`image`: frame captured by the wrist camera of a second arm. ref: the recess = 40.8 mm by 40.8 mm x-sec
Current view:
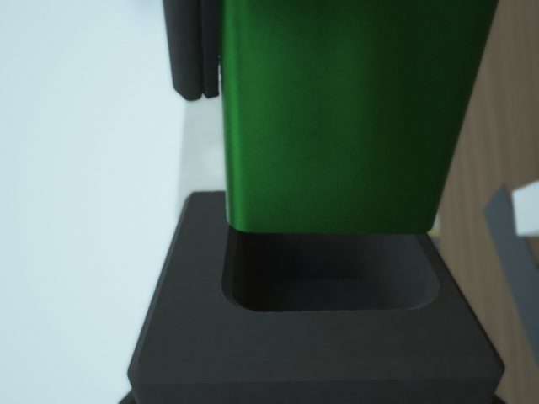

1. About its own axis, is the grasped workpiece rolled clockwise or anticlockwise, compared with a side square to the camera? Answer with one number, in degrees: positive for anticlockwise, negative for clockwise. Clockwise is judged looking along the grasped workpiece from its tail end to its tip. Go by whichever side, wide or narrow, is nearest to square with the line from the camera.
9
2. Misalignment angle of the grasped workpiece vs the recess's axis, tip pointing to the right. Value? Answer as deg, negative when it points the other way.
-3
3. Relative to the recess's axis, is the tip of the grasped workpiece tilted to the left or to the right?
left
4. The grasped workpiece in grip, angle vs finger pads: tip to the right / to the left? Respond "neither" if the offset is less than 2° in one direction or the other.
left
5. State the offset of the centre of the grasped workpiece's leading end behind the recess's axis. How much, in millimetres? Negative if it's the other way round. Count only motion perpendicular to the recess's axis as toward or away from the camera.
-5
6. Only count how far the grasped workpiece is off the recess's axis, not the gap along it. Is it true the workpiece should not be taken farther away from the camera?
No
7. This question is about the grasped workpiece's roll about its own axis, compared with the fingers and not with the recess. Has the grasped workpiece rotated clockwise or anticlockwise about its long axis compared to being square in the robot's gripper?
clockwise
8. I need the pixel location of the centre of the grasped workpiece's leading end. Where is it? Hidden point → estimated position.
[320, 180]
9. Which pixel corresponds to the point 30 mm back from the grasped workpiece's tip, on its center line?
[336, 20]
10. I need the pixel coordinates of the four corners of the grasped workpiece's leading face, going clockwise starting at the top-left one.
[238, 144], [386, 146], [442, 235], [224, 232]
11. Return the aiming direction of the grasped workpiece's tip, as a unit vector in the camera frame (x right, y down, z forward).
[-0.01, 0.85, 0.52]
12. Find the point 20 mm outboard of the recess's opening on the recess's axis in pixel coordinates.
[324, 163]
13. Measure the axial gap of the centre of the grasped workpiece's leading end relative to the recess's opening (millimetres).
18 mm
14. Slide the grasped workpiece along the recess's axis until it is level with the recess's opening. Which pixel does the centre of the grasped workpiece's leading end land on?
[317, 251]
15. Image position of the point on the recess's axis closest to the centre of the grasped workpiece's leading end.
[324, 170]
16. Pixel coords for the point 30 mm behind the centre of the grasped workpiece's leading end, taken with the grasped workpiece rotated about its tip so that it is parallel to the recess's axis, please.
[328, 20]
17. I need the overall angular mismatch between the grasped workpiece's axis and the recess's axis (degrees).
3°
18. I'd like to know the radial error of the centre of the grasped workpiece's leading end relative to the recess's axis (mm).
5 mm
